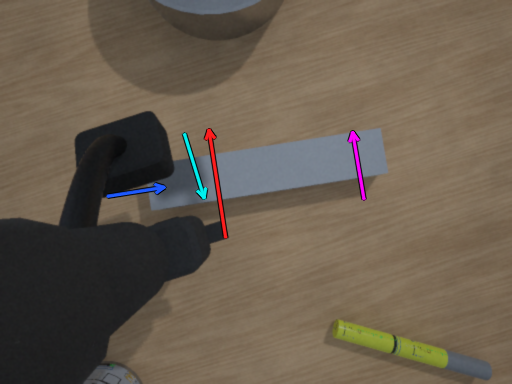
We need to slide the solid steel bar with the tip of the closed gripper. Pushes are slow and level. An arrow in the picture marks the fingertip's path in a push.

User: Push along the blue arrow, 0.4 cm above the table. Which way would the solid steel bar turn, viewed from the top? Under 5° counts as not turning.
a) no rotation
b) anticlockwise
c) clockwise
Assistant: a
